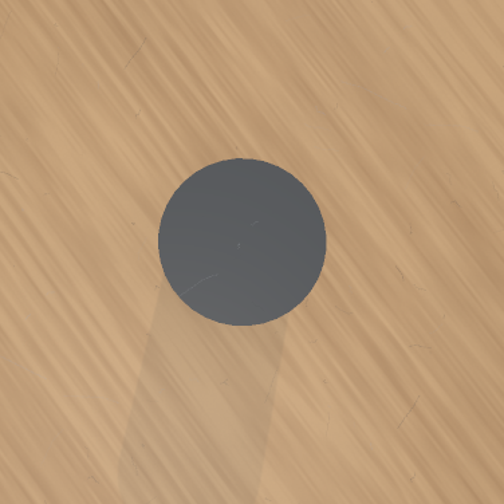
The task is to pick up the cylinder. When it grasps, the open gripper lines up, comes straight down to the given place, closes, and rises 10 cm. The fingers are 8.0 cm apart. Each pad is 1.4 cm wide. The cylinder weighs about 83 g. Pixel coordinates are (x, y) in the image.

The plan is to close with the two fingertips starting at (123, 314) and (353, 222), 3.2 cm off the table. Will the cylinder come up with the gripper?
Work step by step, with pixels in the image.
Way in: clear.
The fingers overlap it by 1.7 cm from their tips.
Width at the pads: 4.8 cm
Once gripped, the pads press on it head-on.
Weight: about 83 g
Center of mass: (237, 248), 0.7 cm horizontally from the middle of where it's gripped
The pads can hold that.
Answer: Yes.
